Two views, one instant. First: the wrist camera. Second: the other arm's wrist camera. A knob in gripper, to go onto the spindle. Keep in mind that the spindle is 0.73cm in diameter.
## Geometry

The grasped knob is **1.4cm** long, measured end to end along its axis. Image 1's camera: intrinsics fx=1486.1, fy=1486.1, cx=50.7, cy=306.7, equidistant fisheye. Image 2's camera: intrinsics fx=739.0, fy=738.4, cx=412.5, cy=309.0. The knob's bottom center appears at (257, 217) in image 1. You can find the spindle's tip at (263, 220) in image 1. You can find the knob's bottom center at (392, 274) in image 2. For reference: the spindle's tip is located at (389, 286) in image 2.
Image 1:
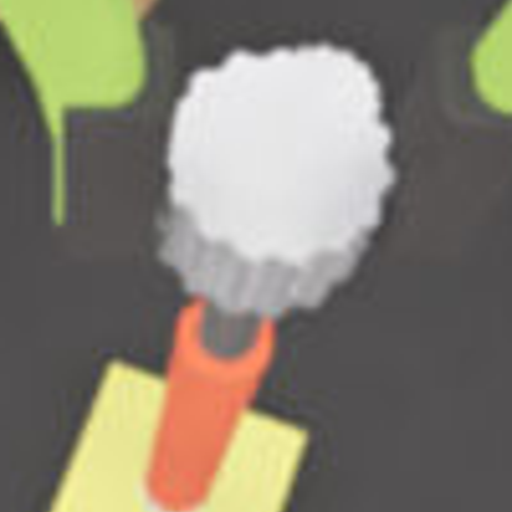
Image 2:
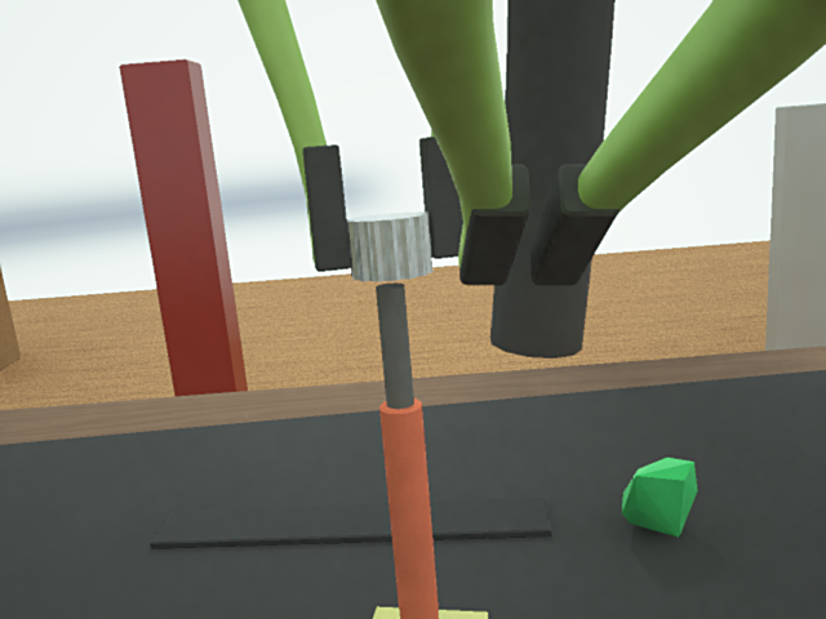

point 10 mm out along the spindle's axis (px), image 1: (277, 175)
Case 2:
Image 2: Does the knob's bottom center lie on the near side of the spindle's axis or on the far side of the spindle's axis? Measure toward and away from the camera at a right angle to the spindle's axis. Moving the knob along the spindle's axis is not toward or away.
far side
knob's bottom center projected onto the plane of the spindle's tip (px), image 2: (393, 284)
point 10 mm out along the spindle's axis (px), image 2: (386, 246)
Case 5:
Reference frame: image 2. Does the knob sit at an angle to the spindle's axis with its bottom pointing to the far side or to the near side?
near side
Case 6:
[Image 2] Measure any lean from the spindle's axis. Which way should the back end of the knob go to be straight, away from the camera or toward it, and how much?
Toward the camera, 2 degrees.
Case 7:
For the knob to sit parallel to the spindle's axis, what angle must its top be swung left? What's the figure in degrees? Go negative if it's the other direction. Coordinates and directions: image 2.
0
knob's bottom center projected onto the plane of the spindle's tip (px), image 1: (253, 229)
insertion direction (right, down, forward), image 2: [0.08, 0.97, 0.25]
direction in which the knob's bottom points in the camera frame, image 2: [0.08, 0.97, 0.21]
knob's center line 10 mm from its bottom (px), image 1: (271, 174)
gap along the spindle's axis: 2.7 mm
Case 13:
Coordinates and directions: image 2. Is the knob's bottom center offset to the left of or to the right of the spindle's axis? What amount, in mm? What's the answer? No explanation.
right, 0.9 mm
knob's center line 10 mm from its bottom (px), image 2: (388, 234)
